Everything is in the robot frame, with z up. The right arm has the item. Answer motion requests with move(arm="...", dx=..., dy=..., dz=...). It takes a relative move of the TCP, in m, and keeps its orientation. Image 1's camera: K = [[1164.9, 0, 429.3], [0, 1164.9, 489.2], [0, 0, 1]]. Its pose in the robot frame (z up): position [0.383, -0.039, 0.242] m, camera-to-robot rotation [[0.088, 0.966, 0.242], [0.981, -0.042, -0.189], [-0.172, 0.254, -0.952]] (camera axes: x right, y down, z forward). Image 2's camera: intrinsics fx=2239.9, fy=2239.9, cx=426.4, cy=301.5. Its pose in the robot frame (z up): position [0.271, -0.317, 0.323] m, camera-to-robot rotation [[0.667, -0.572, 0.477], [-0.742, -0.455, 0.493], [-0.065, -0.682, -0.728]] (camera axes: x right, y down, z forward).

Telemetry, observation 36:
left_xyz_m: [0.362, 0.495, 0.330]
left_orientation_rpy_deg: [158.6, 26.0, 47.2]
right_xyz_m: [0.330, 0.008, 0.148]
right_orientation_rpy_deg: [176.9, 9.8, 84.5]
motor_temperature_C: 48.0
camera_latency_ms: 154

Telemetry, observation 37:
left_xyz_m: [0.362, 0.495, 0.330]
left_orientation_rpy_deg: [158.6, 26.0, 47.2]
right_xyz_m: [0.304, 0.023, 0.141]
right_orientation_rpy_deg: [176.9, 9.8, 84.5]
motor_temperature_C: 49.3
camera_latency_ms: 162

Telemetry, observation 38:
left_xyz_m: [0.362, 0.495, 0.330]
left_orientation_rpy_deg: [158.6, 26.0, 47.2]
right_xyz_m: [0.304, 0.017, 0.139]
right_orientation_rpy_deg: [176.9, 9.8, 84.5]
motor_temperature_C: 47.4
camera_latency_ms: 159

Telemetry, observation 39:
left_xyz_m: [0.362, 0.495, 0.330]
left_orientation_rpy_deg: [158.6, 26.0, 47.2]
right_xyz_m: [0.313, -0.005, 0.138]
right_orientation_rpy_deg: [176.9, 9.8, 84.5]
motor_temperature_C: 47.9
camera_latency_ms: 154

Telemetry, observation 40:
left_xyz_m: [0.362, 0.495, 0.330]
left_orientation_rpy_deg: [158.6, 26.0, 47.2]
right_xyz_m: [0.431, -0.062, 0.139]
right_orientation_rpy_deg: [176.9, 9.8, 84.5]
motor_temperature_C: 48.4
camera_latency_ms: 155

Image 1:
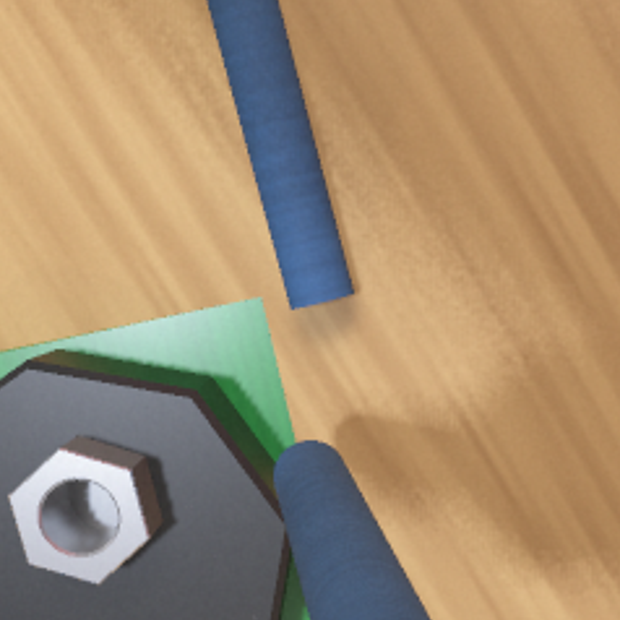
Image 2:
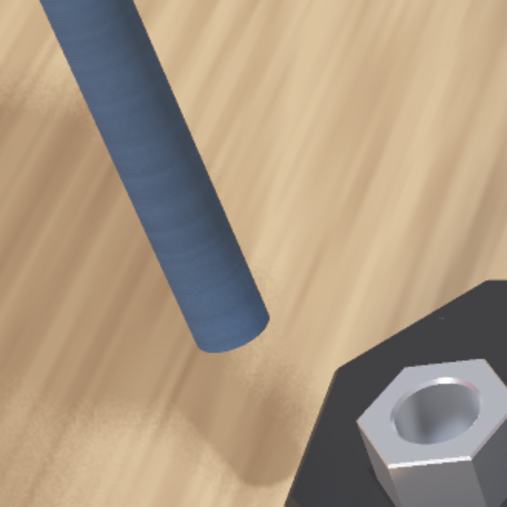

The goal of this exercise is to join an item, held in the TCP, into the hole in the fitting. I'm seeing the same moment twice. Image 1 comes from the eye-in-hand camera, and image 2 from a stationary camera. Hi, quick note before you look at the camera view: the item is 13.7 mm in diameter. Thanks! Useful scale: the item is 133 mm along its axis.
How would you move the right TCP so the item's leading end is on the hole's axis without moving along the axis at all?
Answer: move(arm="right", dx=0.004, dy=-0.043, dz=0.010)
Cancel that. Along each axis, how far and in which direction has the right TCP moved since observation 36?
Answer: [0.101, -0.070, -0.009]
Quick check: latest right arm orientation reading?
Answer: [176.9, 9.8, 84.5]
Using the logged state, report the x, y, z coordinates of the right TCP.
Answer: [0.431, -0.062, 0.139]
